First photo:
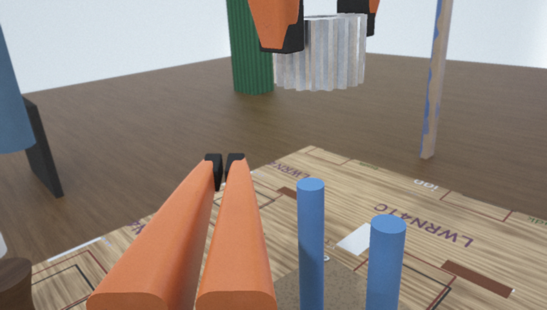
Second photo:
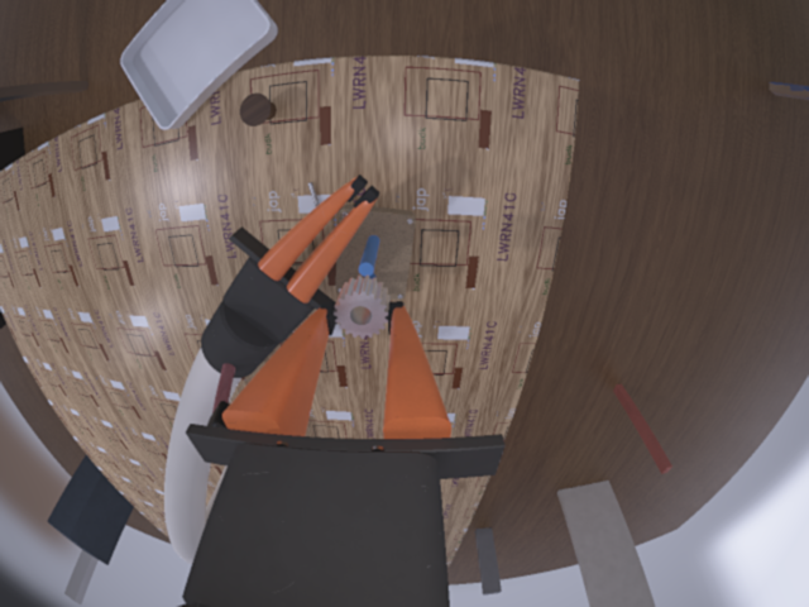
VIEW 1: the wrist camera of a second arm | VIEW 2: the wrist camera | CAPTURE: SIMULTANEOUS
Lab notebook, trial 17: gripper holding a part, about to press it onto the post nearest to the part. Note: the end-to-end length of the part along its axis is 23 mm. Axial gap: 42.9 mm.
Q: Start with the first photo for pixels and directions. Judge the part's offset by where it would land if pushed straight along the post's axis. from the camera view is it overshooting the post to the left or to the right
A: to the right
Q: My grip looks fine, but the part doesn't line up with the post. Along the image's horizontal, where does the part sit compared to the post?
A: To the right of it.
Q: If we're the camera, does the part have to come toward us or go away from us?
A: toward us
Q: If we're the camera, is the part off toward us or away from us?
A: away from us
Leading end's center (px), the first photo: (318, 80)
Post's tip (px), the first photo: (310, 183)
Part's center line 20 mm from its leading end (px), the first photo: (318, 24)
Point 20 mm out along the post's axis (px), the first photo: (309, 139)
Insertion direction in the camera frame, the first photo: [0.05, 0.92, 0.40]
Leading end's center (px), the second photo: (364, 298)
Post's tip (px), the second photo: (366, 269)
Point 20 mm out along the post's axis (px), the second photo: (363, 280)
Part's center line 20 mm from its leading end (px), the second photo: (361, 313)
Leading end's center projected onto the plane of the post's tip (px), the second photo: (370, 271)
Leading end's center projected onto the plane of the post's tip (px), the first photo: (318, 182)
